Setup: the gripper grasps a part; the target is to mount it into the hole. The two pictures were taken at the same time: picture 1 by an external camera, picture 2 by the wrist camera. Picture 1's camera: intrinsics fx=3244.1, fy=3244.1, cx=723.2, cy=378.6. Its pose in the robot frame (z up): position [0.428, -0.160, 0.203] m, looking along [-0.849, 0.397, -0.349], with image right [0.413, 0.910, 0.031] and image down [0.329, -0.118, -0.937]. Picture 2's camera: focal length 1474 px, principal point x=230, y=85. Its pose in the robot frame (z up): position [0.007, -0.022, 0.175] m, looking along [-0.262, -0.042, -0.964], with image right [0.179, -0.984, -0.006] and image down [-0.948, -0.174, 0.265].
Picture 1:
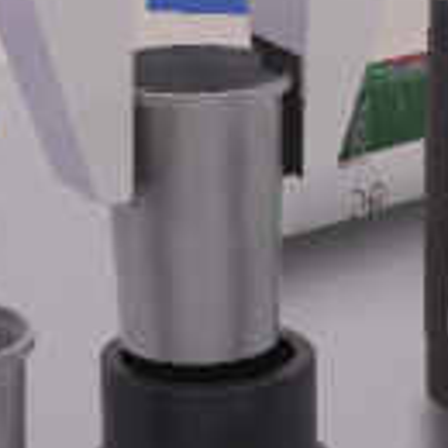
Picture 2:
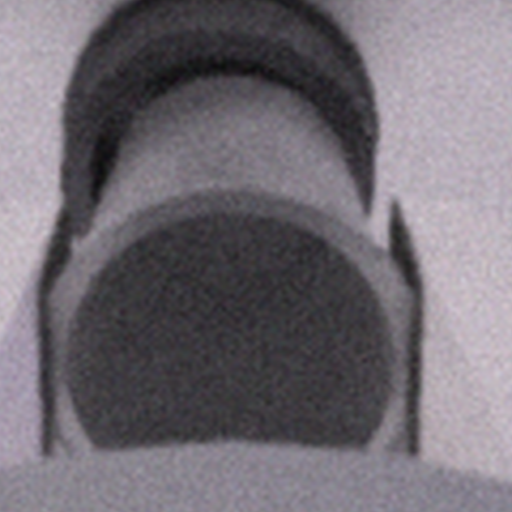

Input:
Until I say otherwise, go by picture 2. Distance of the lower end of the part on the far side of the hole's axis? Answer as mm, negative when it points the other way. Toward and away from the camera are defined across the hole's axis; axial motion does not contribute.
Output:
-0.2
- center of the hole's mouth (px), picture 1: x=208, y=352
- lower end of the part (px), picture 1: x=200, y=336
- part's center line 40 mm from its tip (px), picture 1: x=192, y=91
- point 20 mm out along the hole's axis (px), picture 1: x=205, y=232
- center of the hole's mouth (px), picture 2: x=217, y=182
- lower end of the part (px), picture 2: x=230, y=189
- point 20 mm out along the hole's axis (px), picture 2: x=214, y=251
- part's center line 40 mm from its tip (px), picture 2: x=230, y=358
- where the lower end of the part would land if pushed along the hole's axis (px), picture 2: x=230, y=180
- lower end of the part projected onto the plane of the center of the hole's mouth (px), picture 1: x=200, y=354
